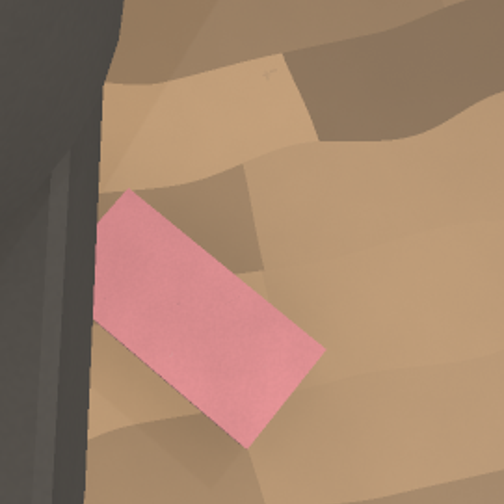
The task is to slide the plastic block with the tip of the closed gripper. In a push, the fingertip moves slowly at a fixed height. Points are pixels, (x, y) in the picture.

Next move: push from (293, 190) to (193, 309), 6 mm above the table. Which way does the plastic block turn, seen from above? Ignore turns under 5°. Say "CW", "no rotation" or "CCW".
no rotation
